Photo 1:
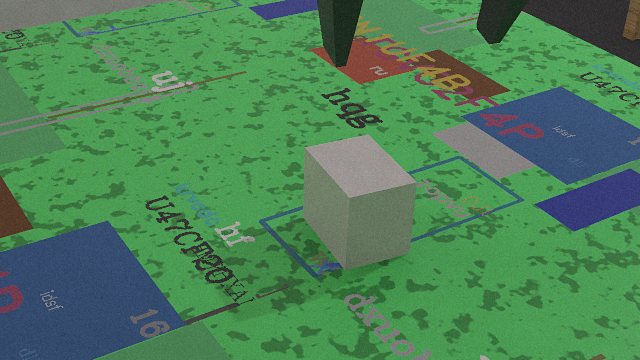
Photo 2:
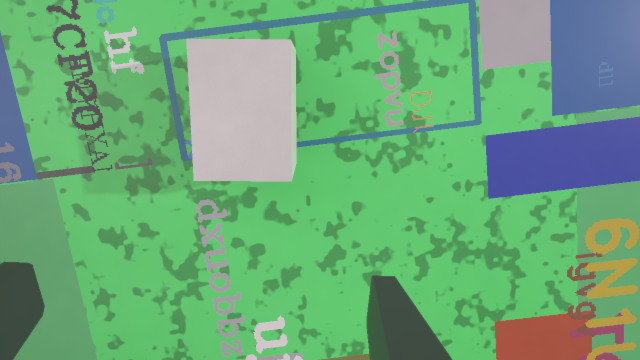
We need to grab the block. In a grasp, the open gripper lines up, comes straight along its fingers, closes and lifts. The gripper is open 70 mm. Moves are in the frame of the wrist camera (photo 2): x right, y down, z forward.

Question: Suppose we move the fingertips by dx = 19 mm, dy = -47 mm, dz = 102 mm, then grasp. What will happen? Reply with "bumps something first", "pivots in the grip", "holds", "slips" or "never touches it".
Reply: bumps something first
